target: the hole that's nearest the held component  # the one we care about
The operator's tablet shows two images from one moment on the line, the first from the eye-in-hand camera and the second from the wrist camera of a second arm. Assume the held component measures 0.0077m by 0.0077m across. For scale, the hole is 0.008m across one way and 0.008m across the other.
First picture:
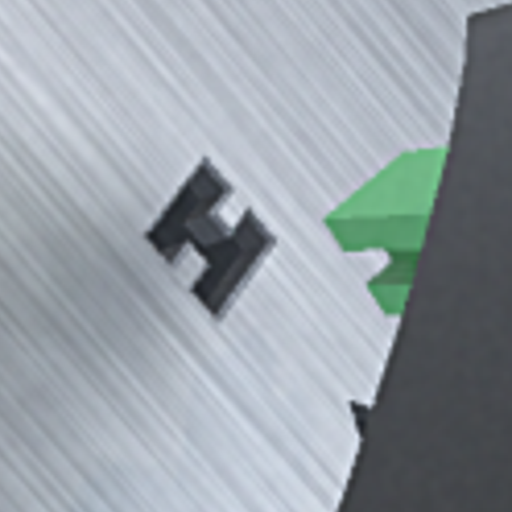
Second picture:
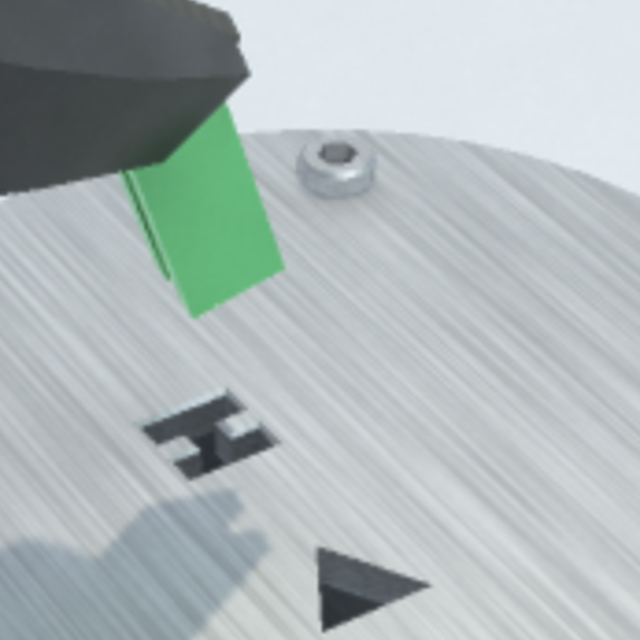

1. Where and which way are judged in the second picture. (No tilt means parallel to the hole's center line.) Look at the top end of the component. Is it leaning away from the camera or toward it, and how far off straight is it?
Toward the camera, 6 degrees
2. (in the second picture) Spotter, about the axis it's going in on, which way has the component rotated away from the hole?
Clockwise
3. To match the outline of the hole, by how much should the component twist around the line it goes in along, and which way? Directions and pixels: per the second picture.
Anticlockwise, 8°.
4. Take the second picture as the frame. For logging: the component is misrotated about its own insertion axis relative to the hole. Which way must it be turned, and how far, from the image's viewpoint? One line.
counterclockwise 8 degrees
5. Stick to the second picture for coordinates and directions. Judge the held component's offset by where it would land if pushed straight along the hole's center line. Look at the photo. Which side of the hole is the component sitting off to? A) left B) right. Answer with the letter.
B
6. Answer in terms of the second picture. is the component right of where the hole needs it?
yes
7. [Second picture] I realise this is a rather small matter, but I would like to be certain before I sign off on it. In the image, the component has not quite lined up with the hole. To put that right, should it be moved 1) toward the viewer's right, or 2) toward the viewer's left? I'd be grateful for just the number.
2
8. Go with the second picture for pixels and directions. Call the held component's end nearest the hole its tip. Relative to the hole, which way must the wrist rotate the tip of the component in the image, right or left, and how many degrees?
Left, 16 degrees
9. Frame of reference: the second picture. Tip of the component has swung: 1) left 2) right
2
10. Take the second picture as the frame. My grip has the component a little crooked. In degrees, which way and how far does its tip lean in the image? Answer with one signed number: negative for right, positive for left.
-16°
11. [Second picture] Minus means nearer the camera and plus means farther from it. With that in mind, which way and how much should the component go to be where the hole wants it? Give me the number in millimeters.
+3 mm
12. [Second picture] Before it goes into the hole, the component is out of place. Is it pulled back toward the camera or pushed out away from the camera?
Pulled back
